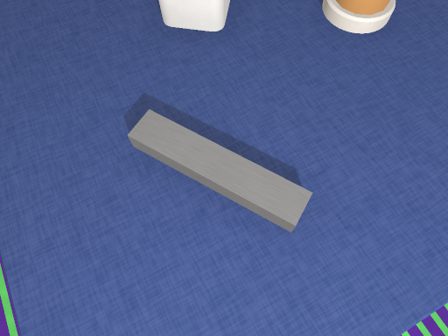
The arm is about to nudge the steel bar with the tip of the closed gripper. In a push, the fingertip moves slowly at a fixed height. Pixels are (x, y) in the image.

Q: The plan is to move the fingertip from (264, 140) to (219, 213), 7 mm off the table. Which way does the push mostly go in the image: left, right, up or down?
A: down

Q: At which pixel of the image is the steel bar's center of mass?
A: (216, 168)

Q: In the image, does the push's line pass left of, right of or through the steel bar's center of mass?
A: Right of it

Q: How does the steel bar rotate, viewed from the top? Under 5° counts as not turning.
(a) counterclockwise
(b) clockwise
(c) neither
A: b
